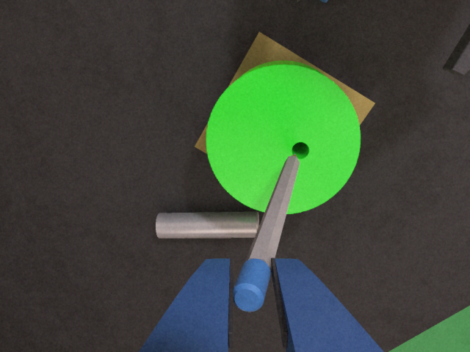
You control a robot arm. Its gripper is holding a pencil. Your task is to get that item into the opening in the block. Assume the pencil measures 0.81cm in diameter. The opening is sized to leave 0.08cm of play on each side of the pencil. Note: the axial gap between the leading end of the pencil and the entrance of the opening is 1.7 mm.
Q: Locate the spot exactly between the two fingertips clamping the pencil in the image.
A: (252, 263)
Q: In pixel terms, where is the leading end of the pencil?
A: (294, 154)
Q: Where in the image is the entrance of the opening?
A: (300, 150)
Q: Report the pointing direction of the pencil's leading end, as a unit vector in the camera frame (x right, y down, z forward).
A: [0.22, -0.29, 0.93]
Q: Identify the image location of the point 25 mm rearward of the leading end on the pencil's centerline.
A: (291, 166)
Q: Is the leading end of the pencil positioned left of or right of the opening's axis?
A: left
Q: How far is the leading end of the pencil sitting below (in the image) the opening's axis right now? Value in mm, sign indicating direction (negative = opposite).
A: 1.9
